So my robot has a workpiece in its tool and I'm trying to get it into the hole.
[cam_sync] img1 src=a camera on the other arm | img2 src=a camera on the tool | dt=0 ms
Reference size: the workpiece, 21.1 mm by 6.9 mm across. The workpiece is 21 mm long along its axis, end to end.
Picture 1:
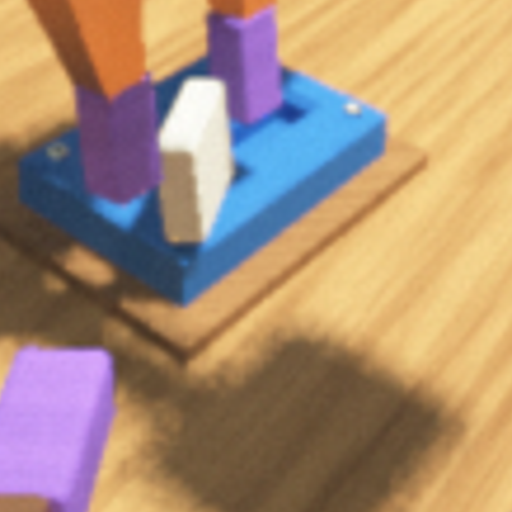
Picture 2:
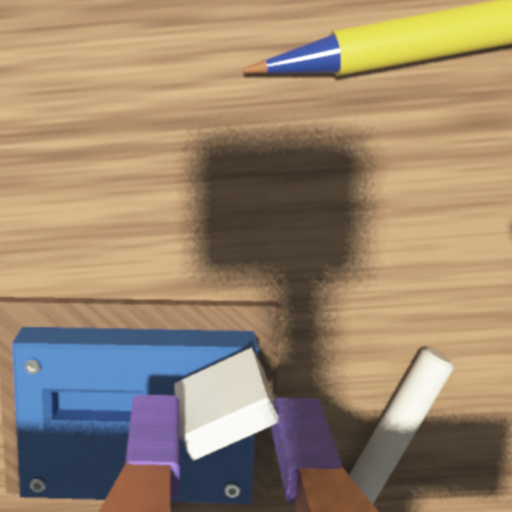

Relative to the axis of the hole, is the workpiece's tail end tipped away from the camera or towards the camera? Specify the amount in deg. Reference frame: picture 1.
1° away
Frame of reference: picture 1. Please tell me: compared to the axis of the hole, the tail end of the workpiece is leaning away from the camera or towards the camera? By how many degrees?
1° away
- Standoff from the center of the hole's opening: 2.9 mm
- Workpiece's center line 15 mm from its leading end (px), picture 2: (226, 414)
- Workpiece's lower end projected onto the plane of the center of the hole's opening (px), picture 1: (201, 219)
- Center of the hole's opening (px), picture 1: (261, 119)
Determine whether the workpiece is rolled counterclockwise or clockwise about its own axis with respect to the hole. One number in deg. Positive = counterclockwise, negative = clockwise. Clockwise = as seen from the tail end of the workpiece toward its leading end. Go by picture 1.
28
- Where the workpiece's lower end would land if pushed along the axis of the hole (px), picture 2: (217, 368)
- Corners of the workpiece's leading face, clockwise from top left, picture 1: (201, 174), (228, 175), (201, 242), (172, 240)
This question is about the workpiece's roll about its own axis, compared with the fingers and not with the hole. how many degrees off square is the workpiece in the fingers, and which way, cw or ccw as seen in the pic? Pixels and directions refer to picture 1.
28° ccw
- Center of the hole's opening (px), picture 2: (93, 411)
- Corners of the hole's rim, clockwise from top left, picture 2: (49, 395), (136, 397), (136, 426), (50, 424)
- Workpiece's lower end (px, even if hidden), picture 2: (218, 374)
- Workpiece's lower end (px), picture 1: (201, 207)
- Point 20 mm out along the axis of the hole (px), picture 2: (81, 461)
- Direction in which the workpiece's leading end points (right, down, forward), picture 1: [0.06, 0.90, 0.43]
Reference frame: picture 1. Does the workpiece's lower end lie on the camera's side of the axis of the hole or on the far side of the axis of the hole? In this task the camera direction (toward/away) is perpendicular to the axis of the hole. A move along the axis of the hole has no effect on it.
Camera's side
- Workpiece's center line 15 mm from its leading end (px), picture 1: (193, 138)
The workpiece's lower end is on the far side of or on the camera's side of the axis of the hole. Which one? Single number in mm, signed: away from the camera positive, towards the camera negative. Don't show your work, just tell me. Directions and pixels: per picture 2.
-14.6
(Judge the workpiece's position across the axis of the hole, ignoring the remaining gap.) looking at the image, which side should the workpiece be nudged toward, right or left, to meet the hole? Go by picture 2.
left
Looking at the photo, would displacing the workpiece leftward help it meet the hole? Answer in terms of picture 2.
Yes
